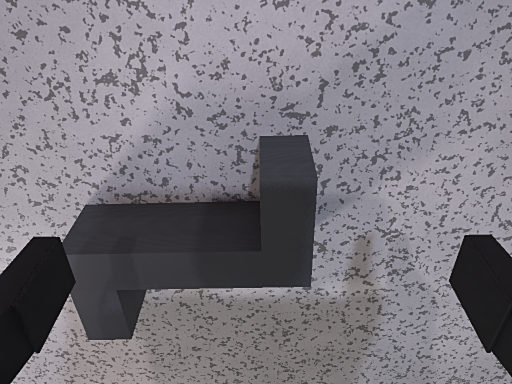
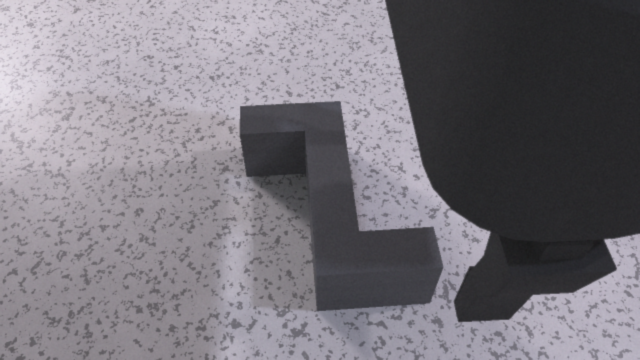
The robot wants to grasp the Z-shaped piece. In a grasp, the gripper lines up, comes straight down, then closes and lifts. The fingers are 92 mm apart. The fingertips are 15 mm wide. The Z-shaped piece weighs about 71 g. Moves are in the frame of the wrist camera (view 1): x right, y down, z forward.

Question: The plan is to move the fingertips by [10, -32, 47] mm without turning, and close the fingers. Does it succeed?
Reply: Yes

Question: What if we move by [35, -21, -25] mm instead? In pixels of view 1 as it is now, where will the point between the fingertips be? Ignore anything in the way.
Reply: [460, 161]

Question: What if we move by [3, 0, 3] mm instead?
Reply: [274, 257]

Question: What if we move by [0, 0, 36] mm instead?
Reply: [259, 242]
